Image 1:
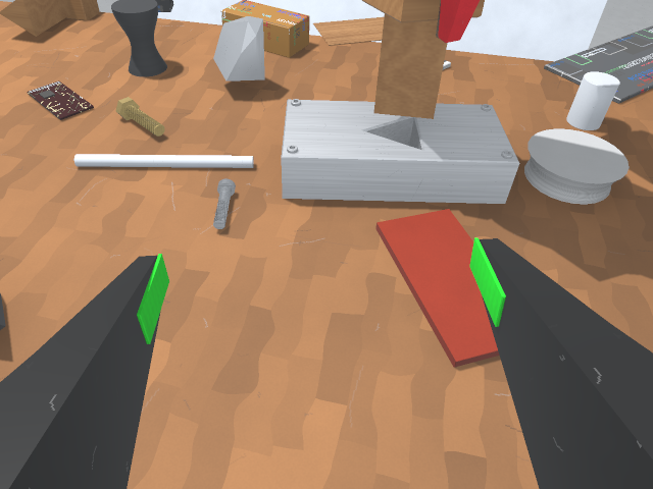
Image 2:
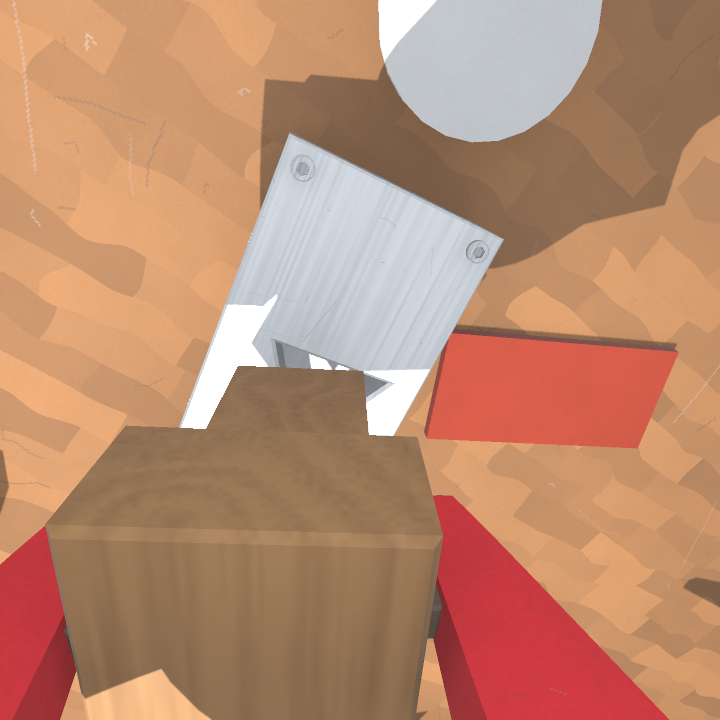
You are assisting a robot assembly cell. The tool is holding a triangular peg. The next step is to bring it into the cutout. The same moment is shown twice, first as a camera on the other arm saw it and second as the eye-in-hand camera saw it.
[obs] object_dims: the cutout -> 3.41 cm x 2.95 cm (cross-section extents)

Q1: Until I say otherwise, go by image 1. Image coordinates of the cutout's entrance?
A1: [400, 131]

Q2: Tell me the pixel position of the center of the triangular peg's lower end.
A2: [403, 109]

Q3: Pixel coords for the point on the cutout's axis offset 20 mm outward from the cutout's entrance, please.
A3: [405, 98]

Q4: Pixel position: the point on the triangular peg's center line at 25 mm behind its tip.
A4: [410, 63]

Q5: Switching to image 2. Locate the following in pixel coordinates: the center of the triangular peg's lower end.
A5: [300, 400]

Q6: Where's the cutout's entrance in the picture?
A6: [319, 393]

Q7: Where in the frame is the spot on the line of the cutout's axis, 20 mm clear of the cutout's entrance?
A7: [323, 433]

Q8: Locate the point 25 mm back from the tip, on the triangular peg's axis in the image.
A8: [290, 453]

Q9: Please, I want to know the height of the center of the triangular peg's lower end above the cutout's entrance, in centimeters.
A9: 1.0

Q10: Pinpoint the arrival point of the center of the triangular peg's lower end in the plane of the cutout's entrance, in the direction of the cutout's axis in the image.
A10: [299, 383]

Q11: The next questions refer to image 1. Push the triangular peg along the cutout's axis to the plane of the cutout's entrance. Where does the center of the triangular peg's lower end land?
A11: [401, 125]

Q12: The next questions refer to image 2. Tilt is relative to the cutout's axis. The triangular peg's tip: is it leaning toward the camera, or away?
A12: away

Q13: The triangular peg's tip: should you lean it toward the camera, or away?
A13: toward

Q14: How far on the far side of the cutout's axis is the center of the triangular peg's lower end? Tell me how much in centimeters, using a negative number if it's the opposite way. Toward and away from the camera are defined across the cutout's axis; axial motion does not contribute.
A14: -0.4

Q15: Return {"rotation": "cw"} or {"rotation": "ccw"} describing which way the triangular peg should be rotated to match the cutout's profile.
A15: {"rotation": "cw"}

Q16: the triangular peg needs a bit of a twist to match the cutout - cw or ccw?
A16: cw

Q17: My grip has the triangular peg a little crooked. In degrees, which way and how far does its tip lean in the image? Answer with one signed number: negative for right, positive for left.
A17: -5°
